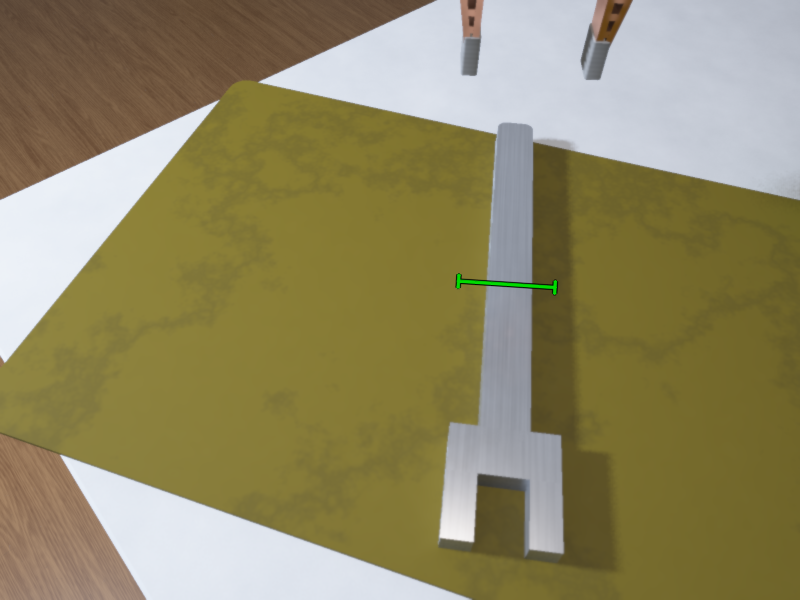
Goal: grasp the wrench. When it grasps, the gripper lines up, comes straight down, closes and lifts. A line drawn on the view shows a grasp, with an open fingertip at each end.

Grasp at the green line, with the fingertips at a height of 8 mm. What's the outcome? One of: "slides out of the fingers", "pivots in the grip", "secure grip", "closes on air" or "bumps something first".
secure grip
